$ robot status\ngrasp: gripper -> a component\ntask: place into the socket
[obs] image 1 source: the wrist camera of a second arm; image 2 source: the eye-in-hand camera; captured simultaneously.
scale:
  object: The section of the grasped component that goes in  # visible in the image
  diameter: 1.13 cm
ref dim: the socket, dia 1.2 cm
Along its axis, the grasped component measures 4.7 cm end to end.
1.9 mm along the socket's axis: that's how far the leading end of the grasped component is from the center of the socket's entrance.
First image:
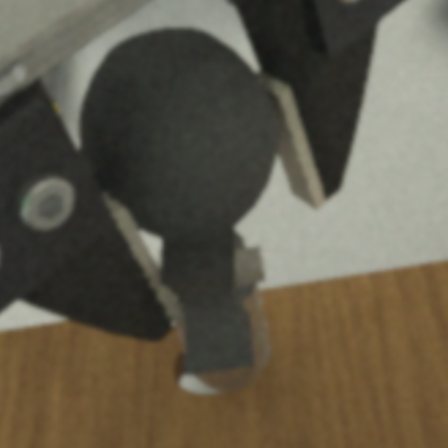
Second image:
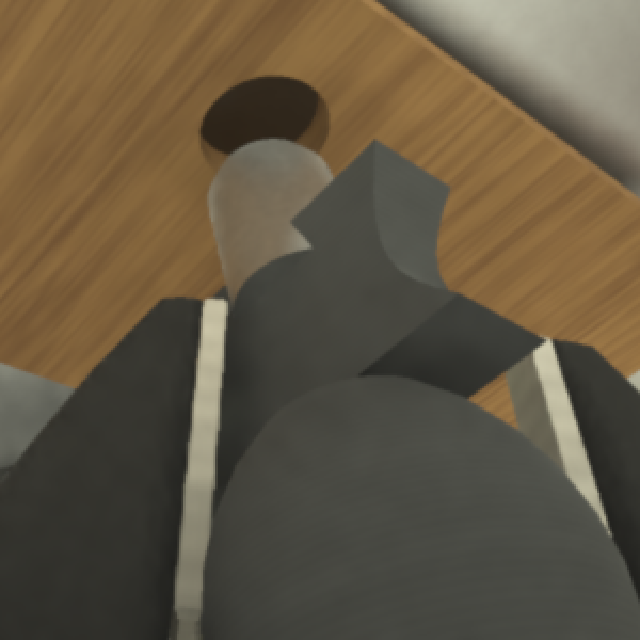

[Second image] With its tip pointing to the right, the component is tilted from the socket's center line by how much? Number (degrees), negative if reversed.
0
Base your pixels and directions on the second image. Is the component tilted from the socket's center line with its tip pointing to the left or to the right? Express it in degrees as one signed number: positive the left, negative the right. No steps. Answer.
0
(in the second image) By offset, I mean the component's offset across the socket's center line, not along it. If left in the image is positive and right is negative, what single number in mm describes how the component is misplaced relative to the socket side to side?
+1.3 mm
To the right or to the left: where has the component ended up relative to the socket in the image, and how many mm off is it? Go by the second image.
To the left, 1.3 mm
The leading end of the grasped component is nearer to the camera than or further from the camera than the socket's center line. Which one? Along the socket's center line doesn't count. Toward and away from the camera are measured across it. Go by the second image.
Further
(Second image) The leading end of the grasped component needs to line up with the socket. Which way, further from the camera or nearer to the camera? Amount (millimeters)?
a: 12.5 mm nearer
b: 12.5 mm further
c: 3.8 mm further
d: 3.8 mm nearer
d
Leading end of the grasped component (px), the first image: (231, 366)
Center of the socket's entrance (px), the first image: (215, 362)
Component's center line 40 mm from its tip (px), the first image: (173, 108)
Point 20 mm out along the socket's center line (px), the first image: (187, 249)
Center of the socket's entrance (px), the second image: (265, 132)
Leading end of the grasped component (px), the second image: (265, 179)
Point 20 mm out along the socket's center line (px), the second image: (323, 300)
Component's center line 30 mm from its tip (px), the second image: (371, 498)
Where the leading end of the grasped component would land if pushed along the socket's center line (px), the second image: (261, 167)
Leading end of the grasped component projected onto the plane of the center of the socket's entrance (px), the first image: (233, 375)
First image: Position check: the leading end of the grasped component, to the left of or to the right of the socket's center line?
Right
